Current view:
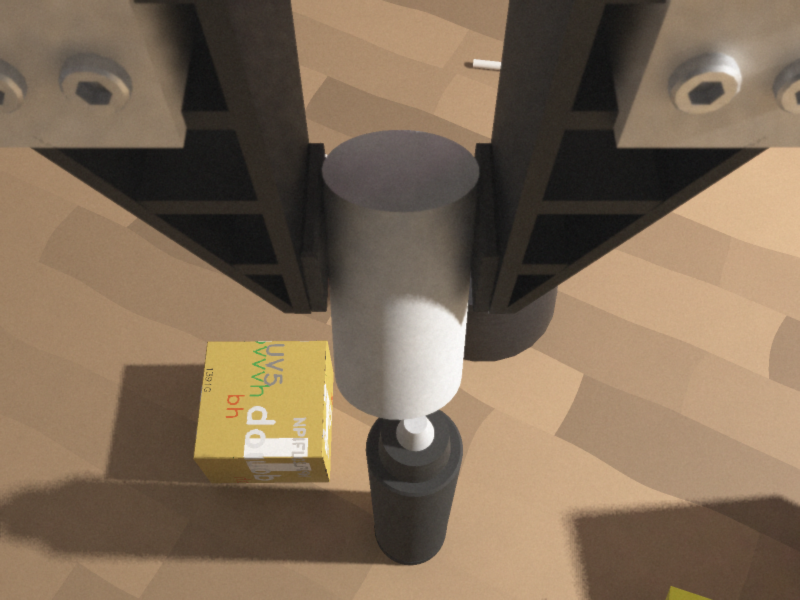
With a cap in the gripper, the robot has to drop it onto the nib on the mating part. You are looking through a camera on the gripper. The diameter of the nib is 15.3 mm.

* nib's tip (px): (415, 422)
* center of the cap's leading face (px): (398, 372)
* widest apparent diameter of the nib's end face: 24 px
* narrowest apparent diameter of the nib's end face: 22 px
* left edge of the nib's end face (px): (403, 422)
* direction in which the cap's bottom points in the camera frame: [-0.01, 0.76, 0.65]
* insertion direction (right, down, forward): [0.00, 0.48, 0.88]
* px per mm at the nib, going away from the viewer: 4.9
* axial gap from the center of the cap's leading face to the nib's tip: 33.2 mm
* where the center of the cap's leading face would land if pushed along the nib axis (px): (398, 442)
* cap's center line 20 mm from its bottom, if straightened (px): (397, 312)
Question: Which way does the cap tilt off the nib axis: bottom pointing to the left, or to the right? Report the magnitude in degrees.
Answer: 0.0°
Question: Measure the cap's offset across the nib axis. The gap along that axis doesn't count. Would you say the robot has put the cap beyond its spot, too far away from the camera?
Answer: No
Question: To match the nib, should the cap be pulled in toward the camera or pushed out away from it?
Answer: Pushed out
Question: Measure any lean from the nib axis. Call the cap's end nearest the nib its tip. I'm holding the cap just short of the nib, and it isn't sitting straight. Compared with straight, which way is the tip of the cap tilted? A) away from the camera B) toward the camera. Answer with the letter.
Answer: B
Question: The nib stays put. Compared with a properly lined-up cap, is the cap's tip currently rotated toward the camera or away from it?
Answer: The tip is rotated 20.5° toward the camera.
